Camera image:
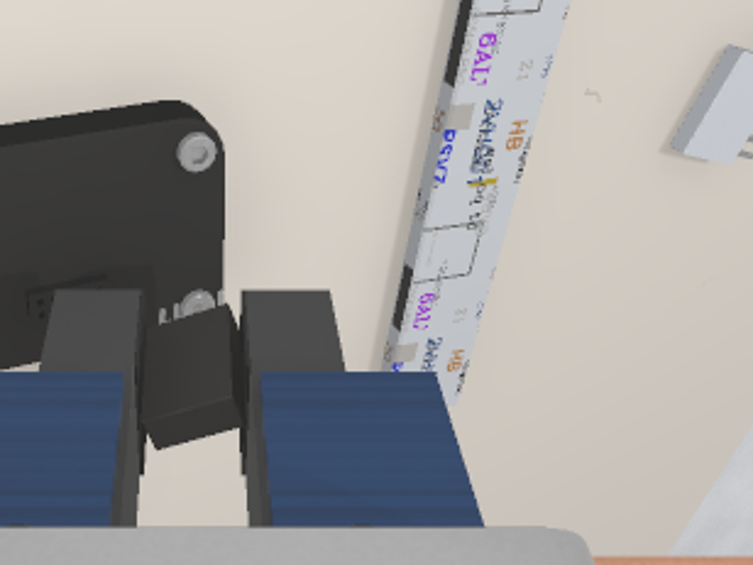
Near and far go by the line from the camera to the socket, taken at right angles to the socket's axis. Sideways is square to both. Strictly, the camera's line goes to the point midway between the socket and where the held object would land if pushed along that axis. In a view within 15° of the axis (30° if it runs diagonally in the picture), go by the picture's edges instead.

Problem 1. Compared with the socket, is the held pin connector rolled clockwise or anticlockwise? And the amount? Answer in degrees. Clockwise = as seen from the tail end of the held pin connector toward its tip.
20° anticlockwise
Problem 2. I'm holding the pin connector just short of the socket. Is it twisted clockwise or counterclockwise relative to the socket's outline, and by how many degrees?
Counterclockwise, 20 degrees.
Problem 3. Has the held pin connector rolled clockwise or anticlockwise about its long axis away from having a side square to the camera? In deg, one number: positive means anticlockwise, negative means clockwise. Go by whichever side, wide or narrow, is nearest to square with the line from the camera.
21
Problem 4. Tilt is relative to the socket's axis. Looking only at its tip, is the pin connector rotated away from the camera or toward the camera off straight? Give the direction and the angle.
Away from the camera, 8°
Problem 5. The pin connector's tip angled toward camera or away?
away
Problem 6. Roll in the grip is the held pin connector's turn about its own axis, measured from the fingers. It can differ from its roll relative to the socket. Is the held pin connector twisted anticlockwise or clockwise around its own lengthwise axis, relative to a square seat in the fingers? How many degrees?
20° anticlockwise
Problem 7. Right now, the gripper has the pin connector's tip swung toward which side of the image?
Right
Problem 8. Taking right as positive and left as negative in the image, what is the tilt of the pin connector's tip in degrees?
19°
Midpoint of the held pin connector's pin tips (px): (194,307)
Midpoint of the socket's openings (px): (70,303)
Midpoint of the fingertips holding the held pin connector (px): (193,345)
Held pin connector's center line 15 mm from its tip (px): (193,362)
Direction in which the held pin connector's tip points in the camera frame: [0.00, -0.63, 0.78]
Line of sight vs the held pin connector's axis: 34°
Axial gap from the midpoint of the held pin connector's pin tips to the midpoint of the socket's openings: 11 mm
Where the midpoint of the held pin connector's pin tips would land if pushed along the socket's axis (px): (173,274)
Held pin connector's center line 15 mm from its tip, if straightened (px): (227,359)
